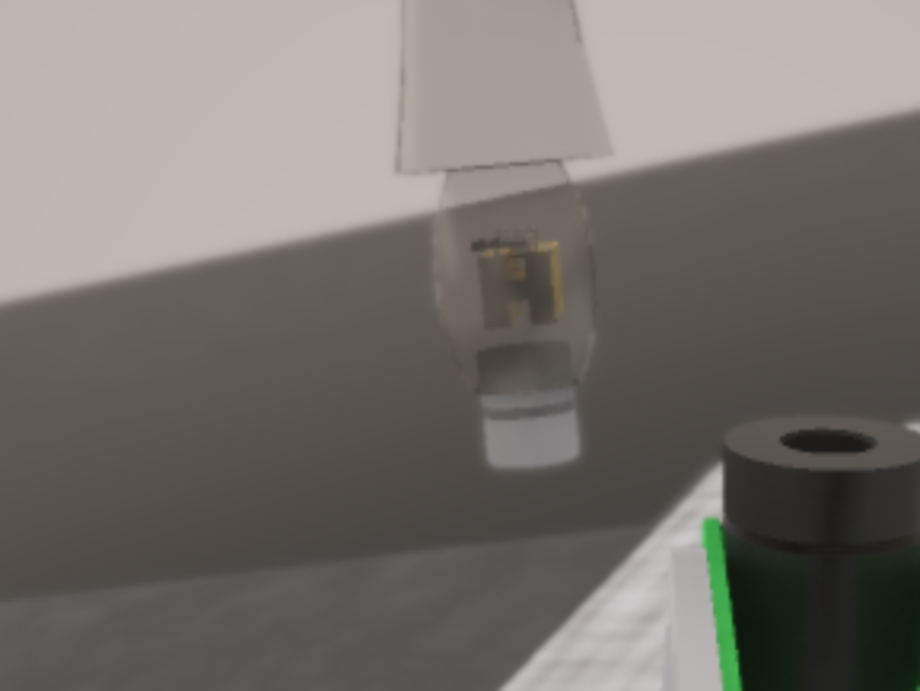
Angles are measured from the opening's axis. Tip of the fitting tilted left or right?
Right
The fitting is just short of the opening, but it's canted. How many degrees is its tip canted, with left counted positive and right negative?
-6°
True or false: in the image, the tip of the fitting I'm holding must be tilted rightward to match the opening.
False
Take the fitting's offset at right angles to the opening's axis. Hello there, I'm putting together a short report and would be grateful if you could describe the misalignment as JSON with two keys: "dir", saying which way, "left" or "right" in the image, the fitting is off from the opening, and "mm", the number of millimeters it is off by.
{"dir": "left", "mm": 24.8}
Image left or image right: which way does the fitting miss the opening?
Image left
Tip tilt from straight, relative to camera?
6° toward the camera.
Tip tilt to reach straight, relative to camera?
6° away from the camera.
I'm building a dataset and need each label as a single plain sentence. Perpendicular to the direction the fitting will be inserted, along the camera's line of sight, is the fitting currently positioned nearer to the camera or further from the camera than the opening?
It is positioned nearer to the camera.
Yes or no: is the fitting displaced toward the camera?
Yes
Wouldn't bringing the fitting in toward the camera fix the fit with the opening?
No
